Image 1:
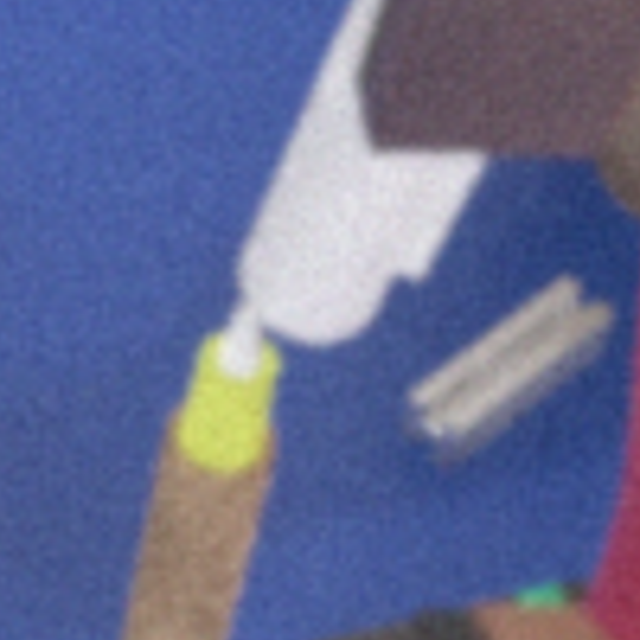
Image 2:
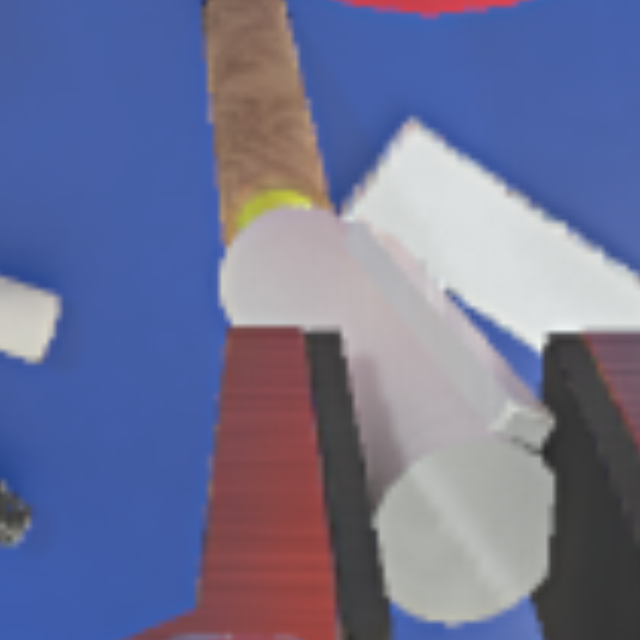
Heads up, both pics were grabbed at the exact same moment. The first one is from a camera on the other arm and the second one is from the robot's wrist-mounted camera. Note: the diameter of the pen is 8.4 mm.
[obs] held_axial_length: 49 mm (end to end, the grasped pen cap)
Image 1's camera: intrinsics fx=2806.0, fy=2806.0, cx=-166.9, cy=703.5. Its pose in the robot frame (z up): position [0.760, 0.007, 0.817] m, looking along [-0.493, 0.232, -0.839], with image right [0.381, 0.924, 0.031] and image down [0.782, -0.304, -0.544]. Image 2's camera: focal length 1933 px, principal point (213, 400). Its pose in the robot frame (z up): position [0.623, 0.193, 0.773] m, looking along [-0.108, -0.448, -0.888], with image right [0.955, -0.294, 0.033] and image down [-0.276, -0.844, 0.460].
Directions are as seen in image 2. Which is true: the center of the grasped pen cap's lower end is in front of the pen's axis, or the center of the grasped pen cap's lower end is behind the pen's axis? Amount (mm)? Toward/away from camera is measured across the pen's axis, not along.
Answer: in front, 5 mm
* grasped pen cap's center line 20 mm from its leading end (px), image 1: (367, 161)
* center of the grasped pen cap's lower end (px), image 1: (308, 282)
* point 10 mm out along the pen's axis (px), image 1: (269, 235)
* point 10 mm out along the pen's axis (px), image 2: (300, 363)
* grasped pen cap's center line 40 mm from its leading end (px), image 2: (426, 471)
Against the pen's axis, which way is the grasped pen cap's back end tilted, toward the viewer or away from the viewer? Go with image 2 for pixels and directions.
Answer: toward
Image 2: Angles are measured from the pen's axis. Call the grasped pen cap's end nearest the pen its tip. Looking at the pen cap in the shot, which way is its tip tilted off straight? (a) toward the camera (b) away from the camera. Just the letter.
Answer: b
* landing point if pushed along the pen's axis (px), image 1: (303, 301)
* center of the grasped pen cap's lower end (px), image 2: (292, 276)
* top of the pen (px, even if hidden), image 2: (292, 314)
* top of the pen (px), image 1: (252, 306)
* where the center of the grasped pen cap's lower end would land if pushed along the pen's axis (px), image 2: (290, 263)
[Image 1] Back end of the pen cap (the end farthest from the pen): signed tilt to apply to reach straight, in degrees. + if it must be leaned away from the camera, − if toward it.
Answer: 8°
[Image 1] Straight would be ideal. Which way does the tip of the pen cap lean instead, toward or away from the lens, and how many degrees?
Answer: Away from the lens, 8°
